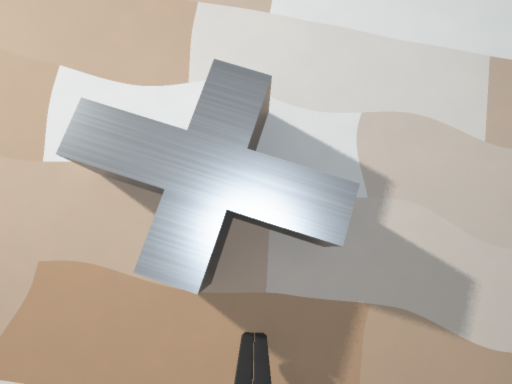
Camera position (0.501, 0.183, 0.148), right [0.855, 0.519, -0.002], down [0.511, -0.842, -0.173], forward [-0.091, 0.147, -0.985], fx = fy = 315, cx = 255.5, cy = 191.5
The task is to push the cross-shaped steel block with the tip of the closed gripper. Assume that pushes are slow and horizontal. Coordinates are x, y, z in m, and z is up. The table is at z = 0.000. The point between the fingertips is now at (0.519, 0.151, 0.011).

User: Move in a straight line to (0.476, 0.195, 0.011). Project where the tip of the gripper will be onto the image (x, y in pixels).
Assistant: (221, 193)

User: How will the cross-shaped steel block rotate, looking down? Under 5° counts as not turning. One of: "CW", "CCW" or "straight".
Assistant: straight

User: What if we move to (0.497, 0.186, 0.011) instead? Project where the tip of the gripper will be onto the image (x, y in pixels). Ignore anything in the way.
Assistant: (252, 237)
